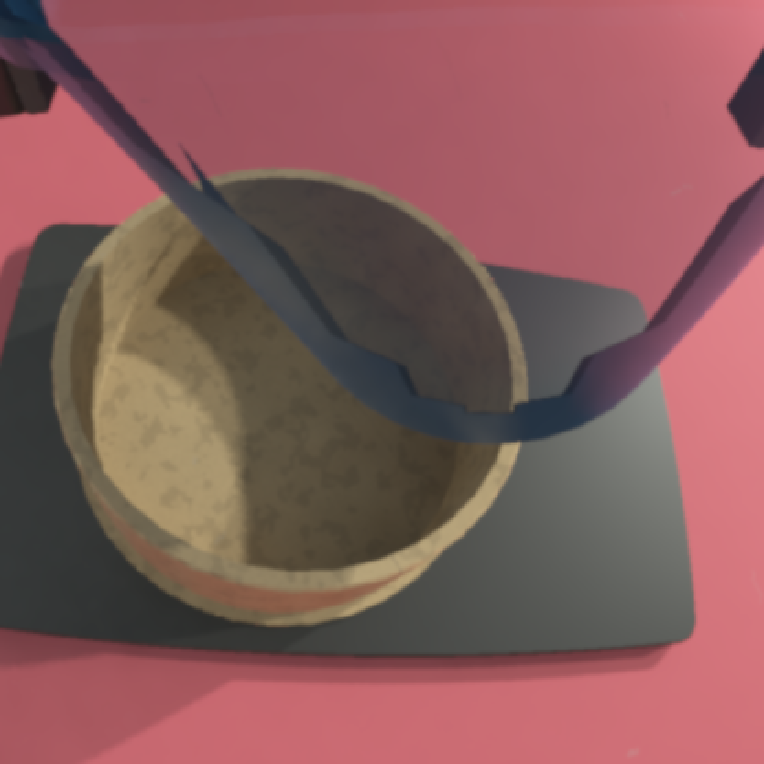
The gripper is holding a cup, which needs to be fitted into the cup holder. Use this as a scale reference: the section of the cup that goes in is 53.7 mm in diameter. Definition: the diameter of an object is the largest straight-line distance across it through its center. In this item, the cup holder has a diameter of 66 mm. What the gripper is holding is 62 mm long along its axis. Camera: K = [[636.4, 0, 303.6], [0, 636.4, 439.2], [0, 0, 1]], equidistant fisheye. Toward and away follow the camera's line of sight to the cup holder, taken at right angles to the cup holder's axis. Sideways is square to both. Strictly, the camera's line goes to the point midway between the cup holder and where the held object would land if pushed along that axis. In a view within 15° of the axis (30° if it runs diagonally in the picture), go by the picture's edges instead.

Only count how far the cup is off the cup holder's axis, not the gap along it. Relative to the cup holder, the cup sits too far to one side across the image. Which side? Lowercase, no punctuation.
right

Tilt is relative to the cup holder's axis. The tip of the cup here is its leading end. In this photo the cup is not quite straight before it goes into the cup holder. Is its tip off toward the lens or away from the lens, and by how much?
Away from the lens, 11°

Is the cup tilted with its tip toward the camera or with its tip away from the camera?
It's tilted 11° with its tip away from the camera.

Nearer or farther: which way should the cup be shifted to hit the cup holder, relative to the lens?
Nearer

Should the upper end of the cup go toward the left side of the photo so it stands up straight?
No

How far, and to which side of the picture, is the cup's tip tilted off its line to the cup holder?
19° to the right
